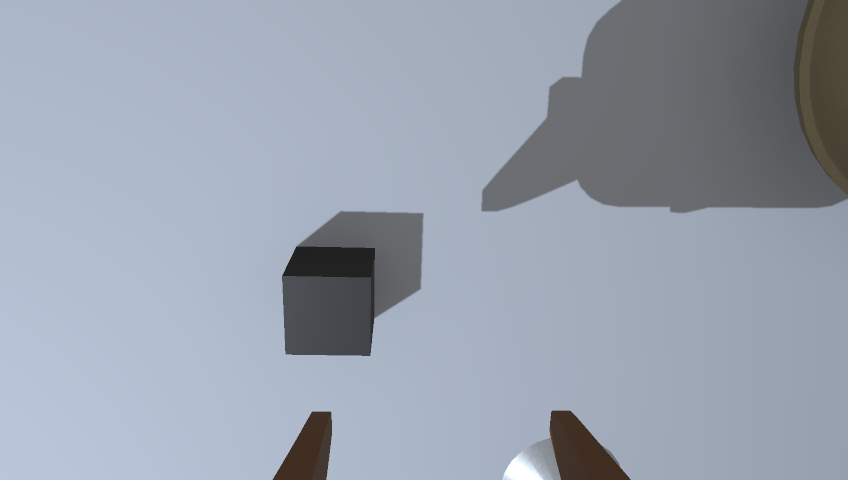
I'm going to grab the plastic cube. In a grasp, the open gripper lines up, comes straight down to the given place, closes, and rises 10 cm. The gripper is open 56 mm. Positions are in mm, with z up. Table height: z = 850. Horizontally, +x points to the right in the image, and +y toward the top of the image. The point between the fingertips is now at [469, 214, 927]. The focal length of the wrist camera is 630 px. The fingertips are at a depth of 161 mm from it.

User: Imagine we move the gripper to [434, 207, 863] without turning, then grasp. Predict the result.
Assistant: It's held firmly, and lifts cleanly.

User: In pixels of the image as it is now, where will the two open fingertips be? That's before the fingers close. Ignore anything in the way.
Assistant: [250, 330] and [409, 330]

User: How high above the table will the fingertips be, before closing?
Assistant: 13 mm
